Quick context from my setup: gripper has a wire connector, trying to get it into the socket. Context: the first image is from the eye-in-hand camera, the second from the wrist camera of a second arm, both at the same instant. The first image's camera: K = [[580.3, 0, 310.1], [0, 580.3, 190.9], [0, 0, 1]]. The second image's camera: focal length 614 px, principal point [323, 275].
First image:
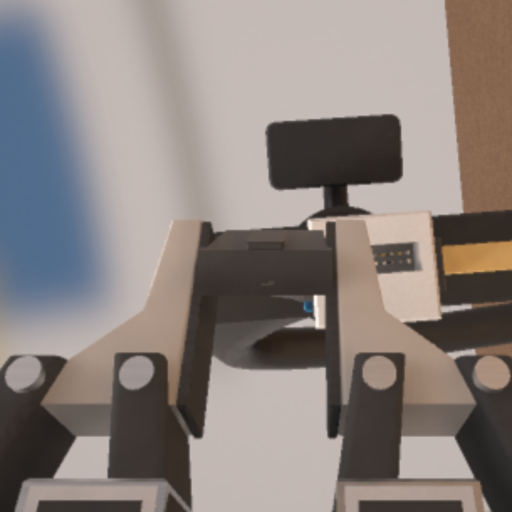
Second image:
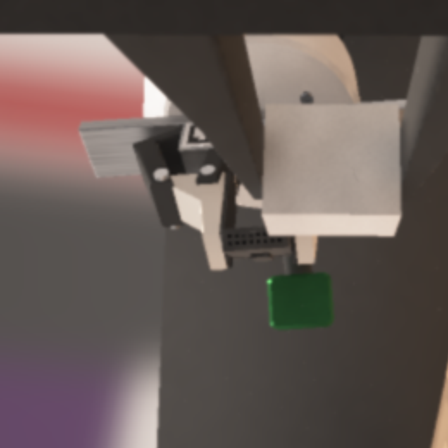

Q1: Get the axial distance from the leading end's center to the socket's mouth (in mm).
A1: 24.9 mm
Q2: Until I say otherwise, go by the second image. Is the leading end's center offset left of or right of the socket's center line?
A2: left
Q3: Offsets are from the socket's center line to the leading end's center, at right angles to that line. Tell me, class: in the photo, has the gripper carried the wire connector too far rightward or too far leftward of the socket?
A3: It has carried it too far leftward.
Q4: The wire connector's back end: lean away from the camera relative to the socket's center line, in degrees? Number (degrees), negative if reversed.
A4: 10
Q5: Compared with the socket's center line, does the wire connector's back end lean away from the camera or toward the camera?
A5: away
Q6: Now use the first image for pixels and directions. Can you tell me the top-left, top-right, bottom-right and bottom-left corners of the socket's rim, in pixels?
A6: [338, 247], [419, 241], [422, 270], [340, 277]
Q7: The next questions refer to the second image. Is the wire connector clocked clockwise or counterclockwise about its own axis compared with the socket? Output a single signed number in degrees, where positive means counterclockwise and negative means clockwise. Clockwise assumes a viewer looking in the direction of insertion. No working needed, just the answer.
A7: -4
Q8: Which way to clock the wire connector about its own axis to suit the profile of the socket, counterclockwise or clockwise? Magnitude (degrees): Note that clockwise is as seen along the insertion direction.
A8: counterclockwise, 4°
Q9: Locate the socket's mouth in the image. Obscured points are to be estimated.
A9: [338, 193]
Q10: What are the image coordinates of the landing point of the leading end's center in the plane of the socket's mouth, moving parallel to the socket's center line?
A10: [242, 209]
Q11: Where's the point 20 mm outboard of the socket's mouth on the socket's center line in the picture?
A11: [337, 219]
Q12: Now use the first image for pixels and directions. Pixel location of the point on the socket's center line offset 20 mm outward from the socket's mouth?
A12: [391, 258]
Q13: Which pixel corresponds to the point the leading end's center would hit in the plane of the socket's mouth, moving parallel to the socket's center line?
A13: [282, 248]
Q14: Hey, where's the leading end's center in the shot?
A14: [275, 245]
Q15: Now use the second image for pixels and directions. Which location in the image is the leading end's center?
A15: [254, 238]
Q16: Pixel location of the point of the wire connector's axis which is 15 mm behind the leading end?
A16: [260, 243]
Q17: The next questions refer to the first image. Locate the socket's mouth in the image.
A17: [380, 259]
